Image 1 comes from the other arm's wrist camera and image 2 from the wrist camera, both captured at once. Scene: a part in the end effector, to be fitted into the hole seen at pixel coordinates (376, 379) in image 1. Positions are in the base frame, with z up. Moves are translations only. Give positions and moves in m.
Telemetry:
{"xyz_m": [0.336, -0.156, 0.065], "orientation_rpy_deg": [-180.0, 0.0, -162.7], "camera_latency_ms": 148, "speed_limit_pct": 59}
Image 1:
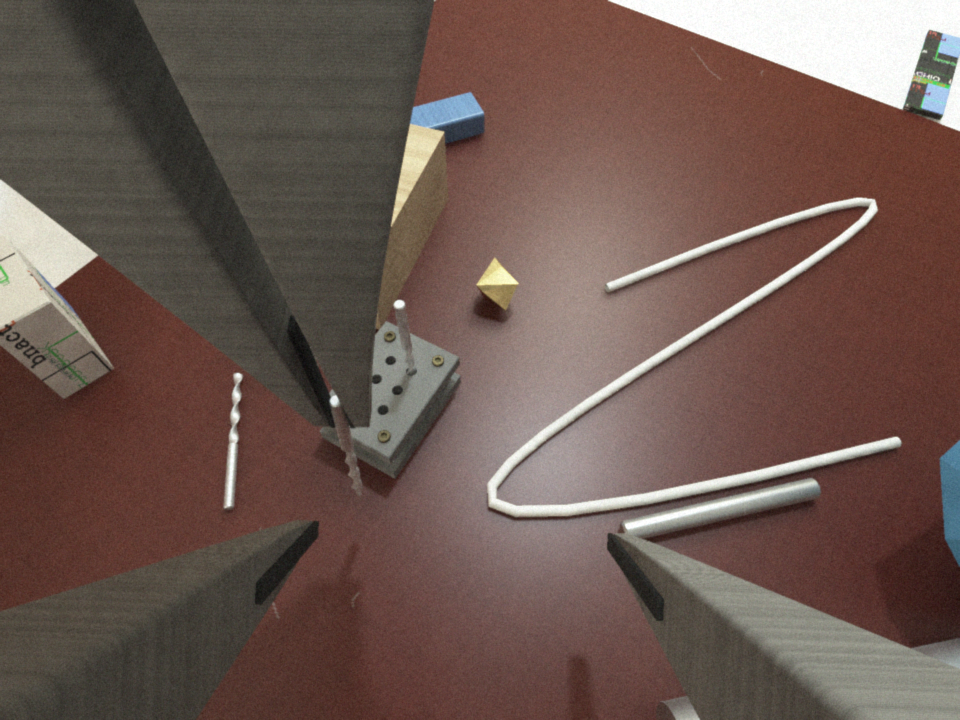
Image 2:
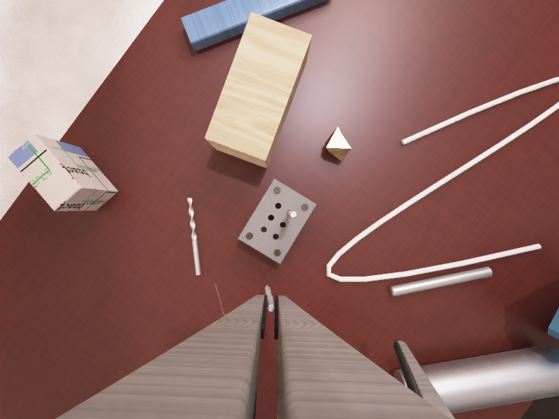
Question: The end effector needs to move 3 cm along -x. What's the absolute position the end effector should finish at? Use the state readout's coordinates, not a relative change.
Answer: [0.306, -0.156, 0.065]

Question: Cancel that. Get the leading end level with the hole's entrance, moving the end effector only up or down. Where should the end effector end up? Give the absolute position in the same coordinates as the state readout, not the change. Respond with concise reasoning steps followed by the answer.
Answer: Now at [0.336, -0.156, 0.065]
Move by [0.000, 0.000, -0.006]
x: 0.336 + 0.000 = 0.336
y: -0.156 + 0.000 = -0.156
z: 0.065 - 0.006 = 0.059
Answer: [0.336, -0.156, 0.059]
